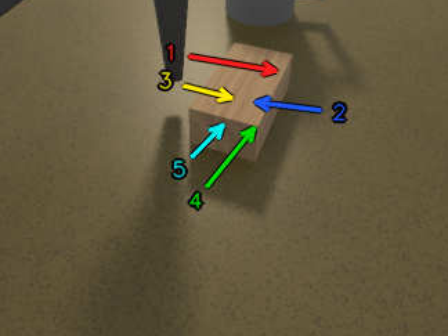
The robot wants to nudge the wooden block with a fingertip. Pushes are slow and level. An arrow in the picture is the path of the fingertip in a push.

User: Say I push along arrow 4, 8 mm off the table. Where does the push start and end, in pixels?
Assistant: From (207, 186) to (253, 128)

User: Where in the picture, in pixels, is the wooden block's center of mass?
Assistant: (244, 96)

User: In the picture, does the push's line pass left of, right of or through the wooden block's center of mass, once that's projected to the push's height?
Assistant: Right of it

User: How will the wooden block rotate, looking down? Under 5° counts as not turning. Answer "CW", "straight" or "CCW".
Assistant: CCW
